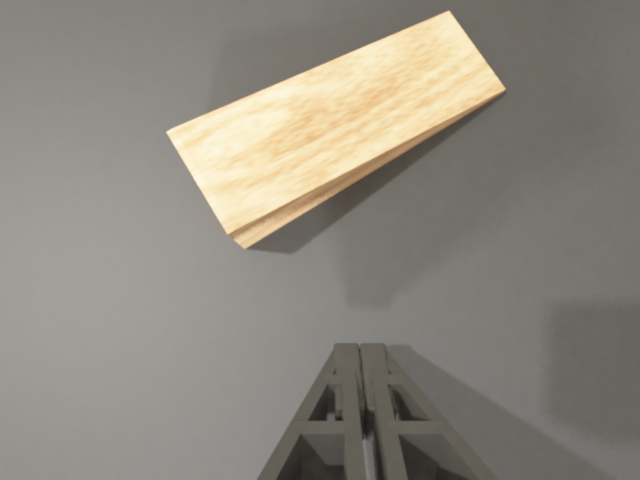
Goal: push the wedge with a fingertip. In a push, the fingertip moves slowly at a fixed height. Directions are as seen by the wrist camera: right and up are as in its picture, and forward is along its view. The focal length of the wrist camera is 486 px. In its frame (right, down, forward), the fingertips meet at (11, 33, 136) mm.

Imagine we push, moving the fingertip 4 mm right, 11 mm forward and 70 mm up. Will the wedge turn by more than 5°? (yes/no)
yes
